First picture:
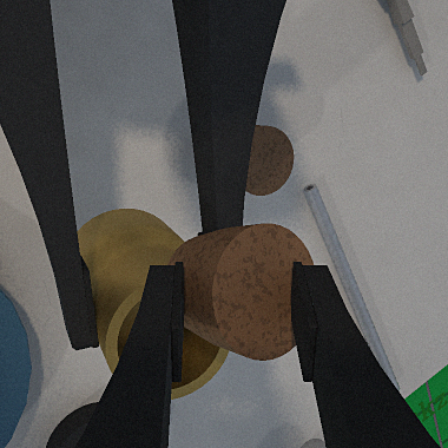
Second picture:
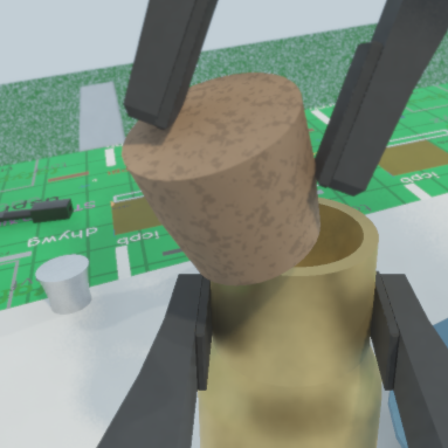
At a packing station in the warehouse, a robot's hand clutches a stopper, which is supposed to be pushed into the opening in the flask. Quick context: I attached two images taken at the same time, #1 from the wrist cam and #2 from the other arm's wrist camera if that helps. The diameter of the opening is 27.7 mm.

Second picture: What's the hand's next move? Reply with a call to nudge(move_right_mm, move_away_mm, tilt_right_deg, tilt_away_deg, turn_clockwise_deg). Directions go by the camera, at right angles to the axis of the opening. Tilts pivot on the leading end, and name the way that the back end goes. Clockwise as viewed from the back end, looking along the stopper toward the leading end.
nudge(7.1, 16.3, 16, 13, 0)
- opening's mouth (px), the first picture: [171, 338]
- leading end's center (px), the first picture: [204, 283]
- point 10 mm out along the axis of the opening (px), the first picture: [183, 356]
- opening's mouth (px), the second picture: [293, 230]
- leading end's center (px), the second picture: [255, 235]
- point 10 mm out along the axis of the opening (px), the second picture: [294, 184]
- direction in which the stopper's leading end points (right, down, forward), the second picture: [0.28, 0.78, 0.56]
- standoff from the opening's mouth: 7.6 mm
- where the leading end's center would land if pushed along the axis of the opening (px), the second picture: [254, 274]
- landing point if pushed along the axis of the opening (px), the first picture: [194, 273]
